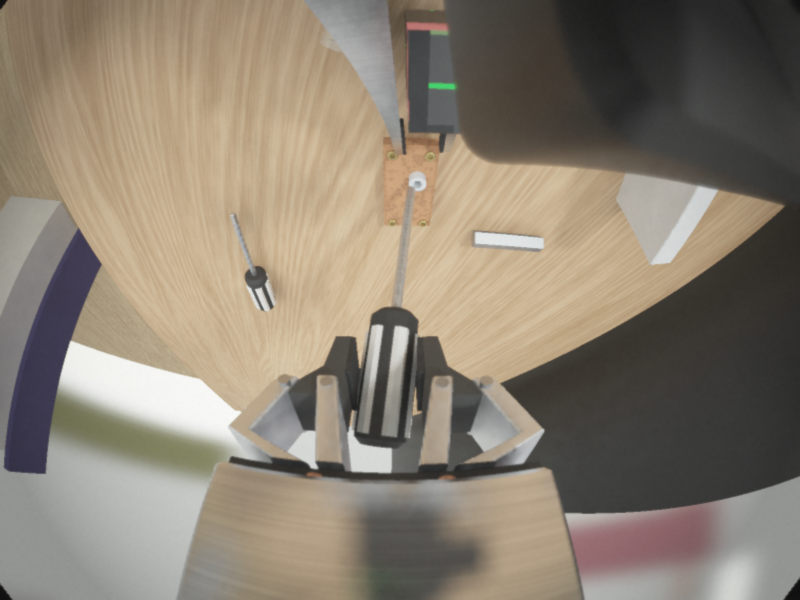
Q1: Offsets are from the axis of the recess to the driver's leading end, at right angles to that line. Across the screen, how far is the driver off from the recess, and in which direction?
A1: 4 mm to the left

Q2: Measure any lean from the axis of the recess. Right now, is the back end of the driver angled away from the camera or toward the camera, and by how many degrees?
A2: Away from the camera, 5 degrees

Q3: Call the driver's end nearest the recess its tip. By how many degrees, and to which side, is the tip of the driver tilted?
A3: 7° to the right

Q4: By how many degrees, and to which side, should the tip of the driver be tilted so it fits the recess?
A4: 7° to the left

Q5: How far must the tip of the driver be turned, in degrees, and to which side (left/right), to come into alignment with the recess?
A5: 7 degrees, left
